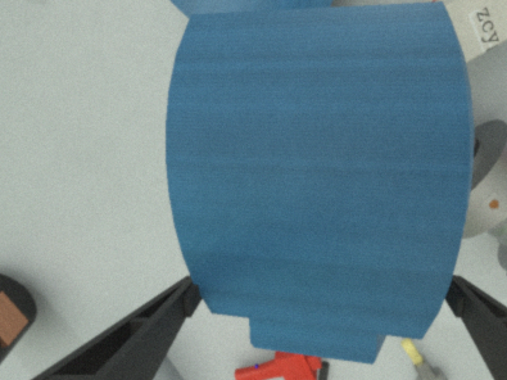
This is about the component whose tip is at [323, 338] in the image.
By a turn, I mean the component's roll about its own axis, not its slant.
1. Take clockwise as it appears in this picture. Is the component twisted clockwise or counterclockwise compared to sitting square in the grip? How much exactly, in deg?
Clockwise, 17°
